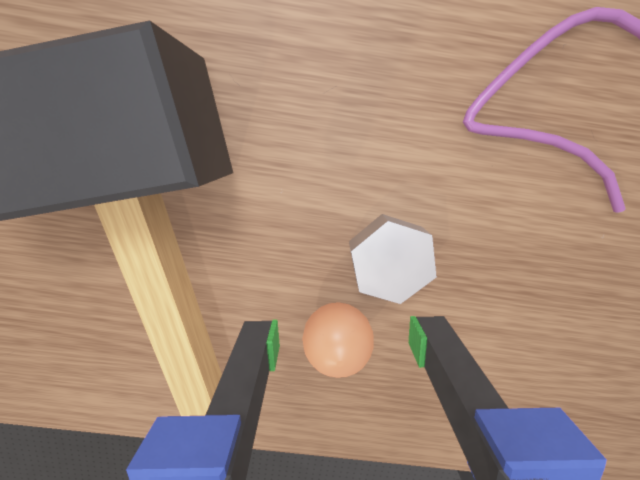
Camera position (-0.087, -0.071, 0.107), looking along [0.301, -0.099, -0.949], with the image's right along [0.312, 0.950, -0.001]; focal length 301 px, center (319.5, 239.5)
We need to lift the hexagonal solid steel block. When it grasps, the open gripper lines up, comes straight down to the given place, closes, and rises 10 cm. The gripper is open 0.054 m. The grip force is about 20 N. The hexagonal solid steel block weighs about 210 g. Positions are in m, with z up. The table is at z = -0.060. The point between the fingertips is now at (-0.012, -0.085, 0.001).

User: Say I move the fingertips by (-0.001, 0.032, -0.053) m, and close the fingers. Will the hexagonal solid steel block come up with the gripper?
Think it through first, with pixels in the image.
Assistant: Open fingertips: (342, 259) and (437, 256)
Their height above the table: 0.007 m
Way in: clear.
The fingers overlap it by 0.009 m from their tips.
Width at the pads: 0.045 m
Once gripped, the pads press on it about 10° from head-on.
Weight: about 210 g
Center of mass: (391, 258), 0.000 m horizontally from the middle of where it's gripped
The pads can hold that.
Answer: Yes.

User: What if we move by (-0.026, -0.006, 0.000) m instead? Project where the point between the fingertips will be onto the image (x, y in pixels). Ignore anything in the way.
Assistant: (310, 281)

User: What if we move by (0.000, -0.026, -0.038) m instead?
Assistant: (292, 301)

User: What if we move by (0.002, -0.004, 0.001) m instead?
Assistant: (335, 339)

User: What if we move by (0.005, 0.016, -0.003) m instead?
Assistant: (381, 325)

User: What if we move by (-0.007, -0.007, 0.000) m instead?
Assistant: (322, 321)

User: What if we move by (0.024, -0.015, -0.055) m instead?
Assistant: (325, 314)

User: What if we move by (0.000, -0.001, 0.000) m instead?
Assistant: (340, 331)
